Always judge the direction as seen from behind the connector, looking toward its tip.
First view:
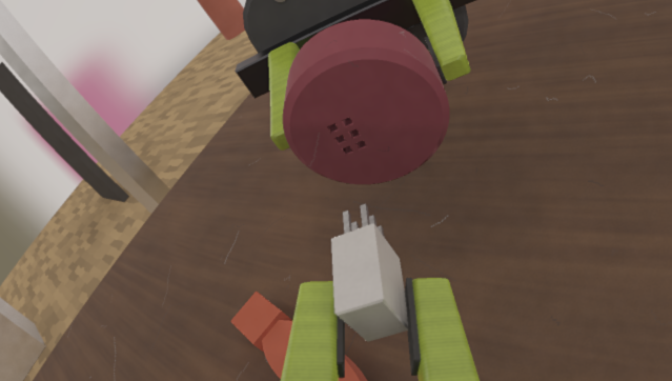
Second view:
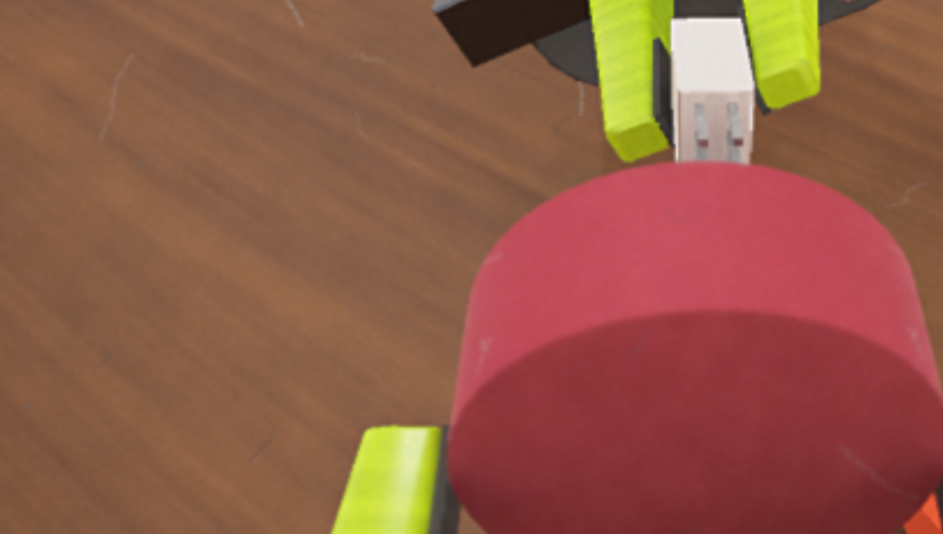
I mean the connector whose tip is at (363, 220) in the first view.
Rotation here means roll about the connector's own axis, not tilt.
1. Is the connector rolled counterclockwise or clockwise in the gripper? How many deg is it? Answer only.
counterclockwise, 25 degrees
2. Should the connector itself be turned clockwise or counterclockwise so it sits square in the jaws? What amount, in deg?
clockwise, 25 degrees
